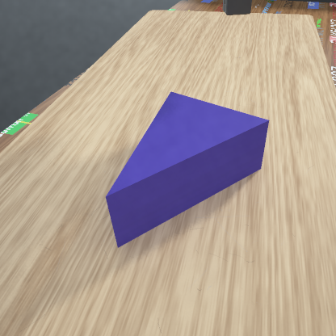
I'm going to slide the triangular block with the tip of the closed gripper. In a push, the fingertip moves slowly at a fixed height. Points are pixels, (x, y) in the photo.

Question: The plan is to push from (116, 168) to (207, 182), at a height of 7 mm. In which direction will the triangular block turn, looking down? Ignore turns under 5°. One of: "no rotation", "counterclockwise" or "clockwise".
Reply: counterclockwise
